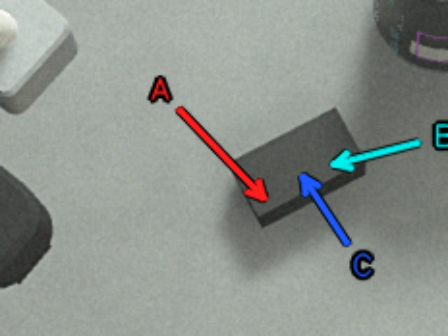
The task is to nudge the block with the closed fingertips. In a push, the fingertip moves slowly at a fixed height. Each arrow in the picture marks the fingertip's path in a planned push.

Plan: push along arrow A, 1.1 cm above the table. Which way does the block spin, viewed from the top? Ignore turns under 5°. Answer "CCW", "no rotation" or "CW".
CCW
